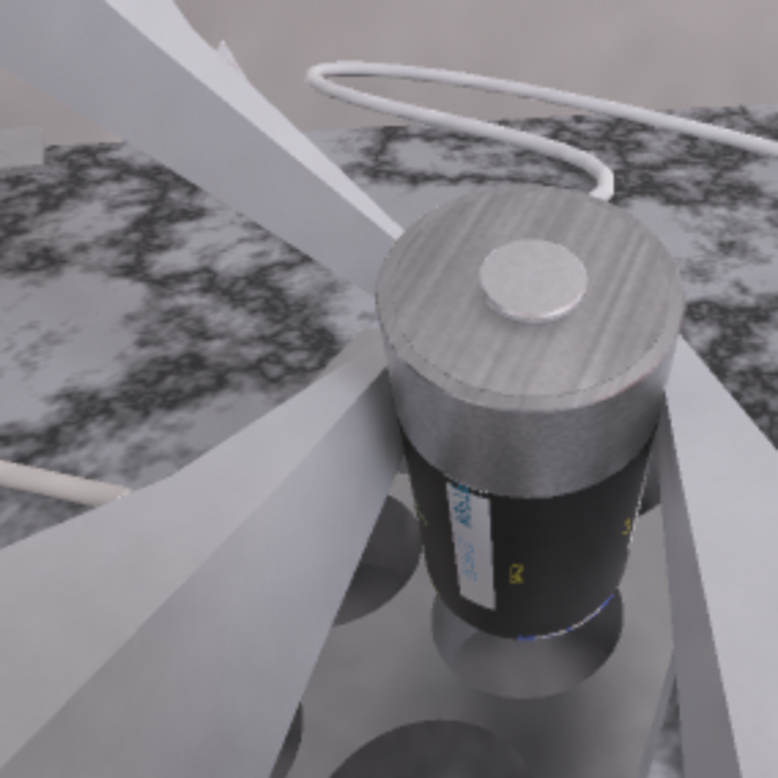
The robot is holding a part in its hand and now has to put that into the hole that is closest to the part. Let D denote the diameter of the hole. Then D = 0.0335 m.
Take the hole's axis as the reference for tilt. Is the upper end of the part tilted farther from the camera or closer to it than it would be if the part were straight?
closer
